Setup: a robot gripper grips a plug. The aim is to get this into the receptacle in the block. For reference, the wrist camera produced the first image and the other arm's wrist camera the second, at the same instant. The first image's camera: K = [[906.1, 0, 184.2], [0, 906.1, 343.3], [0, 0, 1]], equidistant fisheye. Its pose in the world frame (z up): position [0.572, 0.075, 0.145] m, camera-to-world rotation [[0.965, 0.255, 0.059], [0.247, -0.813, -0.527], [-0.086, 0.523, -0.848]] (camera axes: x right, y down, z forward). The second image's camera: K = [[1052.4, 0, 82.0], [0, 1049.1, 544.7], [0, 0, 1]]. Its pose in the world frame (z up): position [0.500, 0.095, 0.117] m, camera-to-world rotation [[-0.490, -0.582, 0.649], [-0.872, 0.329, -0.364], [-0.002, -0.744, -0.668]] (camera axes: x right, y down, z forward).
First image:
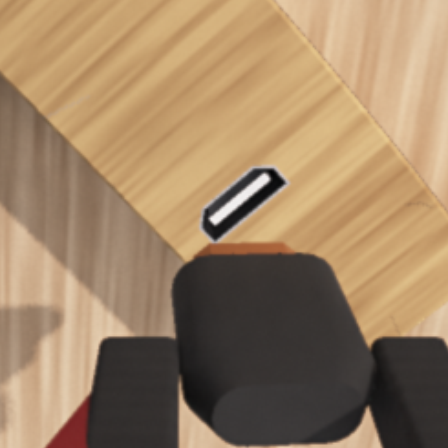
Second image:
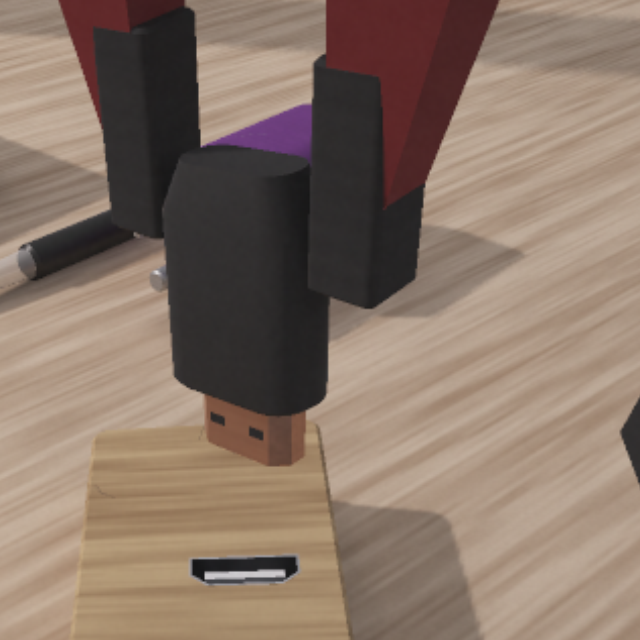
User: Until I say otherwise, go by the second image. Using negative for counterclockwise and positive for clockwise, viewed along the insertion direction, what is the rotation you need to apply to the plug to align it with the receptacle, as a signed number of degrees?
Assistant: -42°

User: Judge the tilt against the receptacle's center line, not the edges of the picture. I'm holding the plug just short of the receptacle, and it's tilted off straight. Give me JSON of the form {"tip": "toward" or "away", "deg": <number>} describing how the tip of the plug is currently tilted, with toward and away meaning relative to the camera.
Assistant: {"tip": "toward", "deg": 5}

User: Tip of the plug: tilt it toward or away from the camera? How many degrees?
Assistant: Away, 5°

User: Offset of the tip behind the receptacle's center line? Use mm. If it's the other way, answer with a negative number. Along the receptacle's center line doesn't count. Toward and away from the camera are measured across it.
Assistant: 0.5

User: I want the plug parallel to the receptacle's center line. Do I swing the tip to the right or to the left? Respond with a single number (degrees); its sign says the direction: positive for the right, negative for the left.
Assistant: 0
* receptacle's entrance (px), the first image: [239, 200]
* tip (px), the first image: [245, 257]
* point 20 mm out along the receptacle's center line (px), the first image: [248, 247]
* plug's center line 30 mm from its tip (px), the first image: [280, 381]
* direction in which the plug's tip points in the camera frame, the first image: [-0.06, -0.51, 0.86]
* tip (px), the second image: [249, 448]
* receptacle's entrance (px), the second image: [244, 570]
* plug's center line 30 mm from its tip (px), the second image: [243, 216]
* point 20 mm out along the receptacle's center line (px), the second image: [241, 456]
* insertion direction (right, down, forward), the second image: [0.12, 0.74, 0.66]
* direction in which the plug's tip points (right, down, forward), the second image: [0.11, 0.80, 0.59]
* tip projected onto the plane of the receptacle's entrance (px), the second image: [251, 568]
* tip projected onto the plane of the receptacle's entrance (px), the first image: [237, 206]
